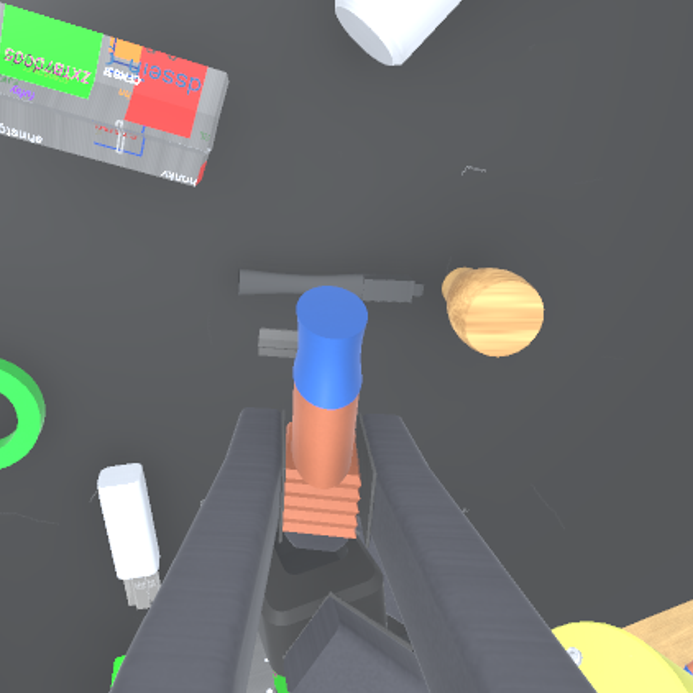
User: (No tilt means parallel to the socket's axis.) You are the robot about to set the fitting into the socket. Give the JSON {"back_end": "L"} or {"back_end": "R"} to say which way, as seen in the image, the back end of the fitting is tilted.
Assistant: {"back_end": "R"}

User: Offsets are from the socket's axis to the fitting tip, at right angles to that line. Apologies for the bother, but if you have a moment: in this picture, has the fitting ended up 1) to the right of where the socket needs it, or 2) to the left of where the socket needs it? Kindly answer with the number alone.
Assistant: 1

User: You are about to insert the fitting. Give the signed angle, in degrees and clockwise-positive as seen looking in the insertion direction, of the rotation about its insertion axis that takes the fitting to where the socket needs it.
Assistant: -23°

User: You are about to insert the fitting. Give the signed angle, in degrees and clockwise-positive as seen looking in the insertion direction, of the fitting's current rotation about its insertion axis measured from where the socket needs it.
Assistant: +23°

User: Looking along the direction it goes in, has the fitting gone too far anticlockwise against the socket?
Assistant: No

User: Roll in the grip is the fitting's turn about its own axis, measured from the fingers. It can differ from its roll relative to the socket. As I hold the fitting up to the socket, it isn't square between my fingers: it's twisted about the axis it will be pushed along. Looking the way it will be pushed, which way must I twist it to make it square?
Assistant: Counterclockwise
